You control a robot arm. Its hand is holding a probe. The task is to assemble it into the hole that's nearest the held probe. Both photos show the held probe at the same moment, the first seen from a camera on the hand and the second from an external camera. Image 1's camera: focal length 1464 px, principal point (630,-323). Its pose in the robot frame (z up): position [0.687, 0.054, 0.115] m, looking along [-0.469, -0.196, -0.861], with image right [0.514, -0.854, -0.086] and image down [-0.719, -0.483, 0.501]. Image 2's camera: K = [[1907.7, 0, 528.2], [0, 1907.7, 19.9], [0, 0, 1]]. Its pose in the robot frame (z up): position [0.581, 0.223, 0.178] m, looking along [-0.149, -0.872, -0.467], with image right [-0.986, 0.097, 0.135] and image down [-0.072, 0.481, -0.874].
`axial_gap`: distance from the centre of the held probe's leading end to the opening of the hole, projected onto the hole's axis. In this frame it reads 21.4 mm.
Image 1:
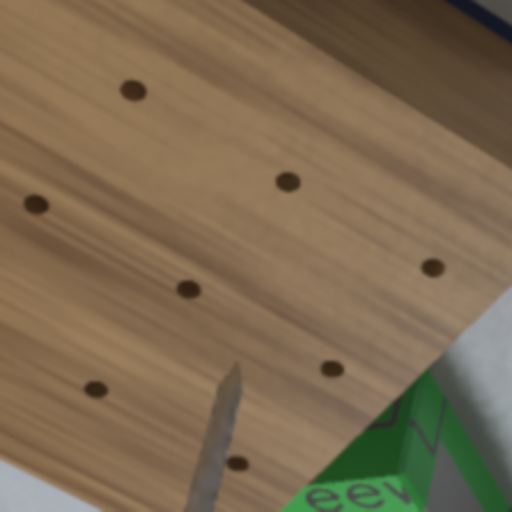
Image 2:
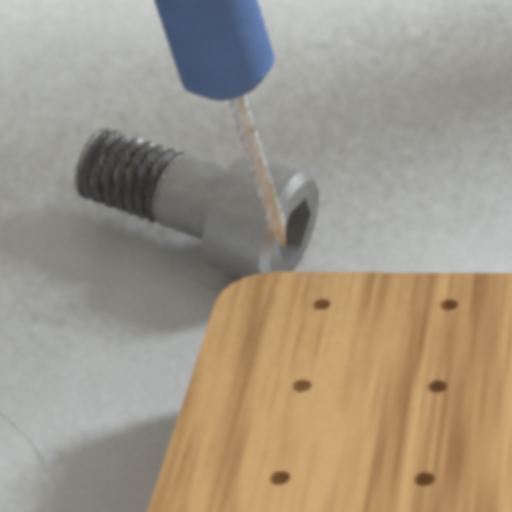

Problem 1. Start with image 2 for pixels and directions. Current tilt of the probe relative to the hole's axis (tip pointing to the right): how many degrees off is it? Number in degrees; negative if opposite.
9.3

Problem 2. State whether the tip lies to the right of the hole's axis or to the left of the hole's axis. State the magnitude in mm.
0.4 mm left

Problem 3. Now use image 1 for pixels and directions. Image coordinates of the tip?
(237,362)

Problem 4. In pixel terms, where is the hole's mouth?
(288,182)

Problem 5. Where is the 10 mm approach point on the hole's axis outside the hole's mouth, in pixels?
(266,261)

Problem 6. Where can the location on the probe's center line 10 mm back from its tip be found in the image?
(213,454)

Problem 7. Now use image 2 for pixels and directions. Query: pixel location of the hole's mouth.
(301,385)

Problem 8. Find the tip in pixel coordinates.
(283,246)

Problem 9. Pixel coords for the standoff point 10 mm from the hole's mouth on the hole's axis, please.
(295,321)

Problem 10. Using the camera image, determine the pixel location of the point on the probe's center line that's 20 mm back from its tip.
(240,110)

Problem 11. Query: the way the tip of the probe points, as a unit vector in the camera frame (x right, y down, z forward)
[0.19, 0.85, 0.49]

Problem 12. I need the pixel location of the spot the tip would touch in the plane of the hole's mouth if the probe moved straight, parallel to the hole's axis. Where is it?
(299,386)

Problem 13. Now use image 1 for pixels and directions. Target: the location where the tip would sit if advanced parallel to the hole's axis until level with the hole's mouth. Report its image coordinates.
(288,179)

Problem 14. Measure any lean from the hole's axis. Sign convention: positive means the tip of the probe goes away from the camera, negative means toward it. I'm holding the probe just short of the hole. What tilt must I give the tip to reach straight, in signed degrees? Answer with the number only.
-9.3

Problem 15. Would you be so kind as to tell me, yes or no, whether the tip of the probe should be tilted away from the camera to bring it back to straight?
No
